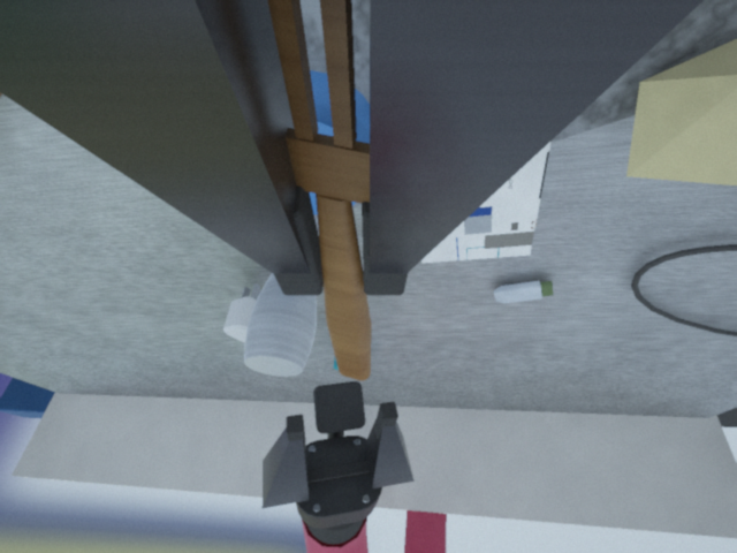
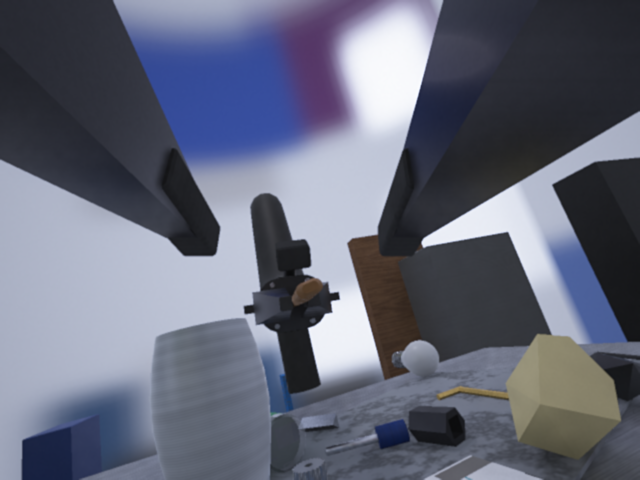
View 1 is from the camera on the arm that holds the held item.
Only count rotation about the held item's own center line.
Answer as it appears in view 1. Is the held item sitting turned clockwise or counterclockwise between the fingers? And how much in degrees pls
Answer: Clockwise, 16°
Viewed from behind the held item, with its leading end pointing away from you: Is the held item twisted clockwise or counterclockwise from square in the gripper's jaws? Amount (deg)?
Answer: Clockwise, 16°
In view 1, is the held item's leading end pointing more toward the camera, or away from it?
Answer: Away
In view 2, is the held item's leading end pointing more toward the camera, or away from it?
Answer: Toward
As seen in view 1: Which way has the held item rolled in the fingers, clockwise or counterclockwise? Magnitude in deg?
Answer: Clockwise, 16°
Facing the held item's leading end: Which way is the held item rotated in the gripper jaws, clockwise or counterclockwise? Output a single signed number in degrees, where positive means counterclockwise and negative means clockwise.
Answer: 16
